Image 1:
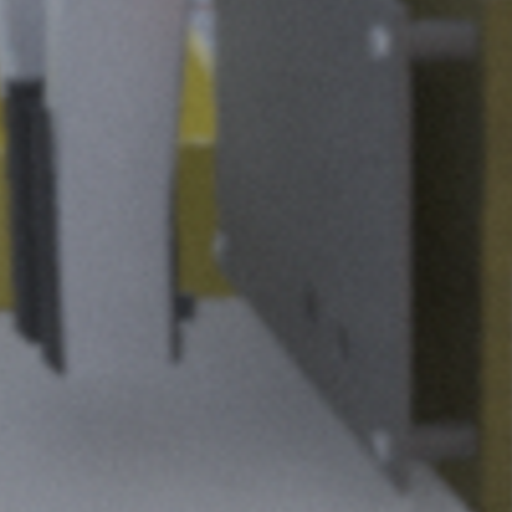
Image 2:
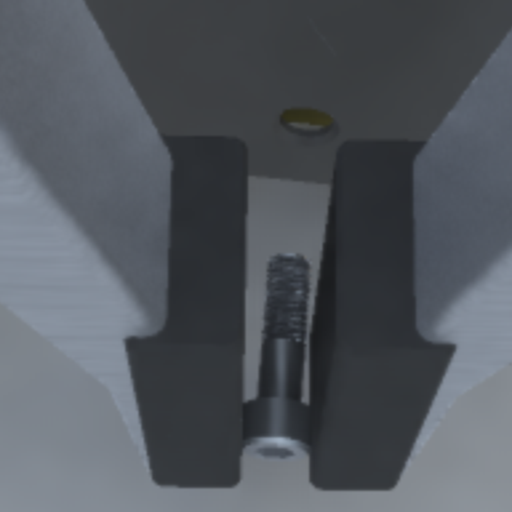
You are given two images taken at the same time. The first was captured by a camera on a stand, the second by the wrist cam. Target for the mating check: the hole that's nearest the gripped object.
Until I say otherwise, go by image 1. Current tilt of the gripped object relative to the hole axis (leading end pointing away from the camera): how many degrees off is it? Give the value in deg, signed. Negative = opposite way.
1
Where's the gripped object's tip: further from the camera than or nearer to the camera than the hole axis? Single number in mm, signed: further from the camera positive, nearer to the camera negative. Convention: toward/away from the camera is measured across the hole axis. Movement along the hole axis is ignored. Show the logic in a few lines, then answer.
Image 1: leading end at [193, 306], hole at [309, 307]
Image 2: leading end at [290, 261], hole at [305, 127]
Let g be the gap along the axis, d the offset away from image 1's camera, and s the offset downward in image 1
s ≈ -1.5 mm
In image 1 it looks 17.2 mm out along the axis: 0.98 g + 0.21 d = 17.2
In image 2 it looks 0.0 mm across the axis (right is positive): -0.96 d + 0.27 s = 0.0
Solving: g = 17.6 mm, d = -0.4 mm
Answer: -0.4
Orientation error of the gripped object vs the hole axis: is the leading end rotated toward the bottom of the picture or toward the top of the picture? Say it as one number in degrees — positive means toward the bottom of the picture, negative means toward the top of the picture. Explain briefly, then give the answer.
Leading end at [193, 306]
10 mm back along its center line: [128, 313]
If it were straight, that would be at [127, 310]
The difference has a component of 2.6 px toward the bottom of the picture
At about 6.76 px/mm, that's 2.6 / 6.76 = 0.4 mm
Its back end leans asin(0.4 / 10) = 2° that way, so its leading end points toward the top of the picture
Answer: -2
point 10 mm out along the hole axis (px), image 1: [244, 312]
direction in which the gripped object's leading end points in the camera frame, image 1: [0.97, -0.13, 0.23]
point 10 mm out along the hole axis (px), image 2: [296, 206]
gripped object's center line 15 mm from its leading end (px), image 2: [279, 391]
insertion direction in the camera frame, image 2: [0.11, -0.96, 0.24]
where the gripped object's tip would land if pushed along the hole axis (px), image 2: [306, 119]
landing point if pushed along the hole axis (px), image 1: [309, 297]
